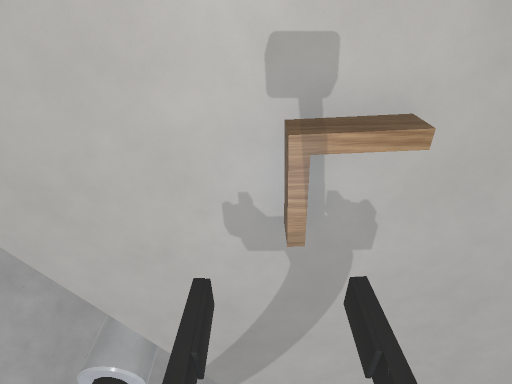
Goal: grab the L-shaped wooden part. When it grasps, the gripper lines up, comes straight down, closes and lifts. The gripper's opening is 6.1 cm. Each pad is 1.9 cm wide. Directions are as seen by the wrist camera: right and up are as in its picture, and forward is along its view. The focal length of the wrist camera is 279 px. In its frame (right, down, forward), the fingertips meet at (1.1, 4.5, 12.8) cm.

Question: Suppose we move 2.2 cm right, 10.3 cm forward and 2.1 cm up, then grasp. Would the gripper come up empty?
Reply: No.
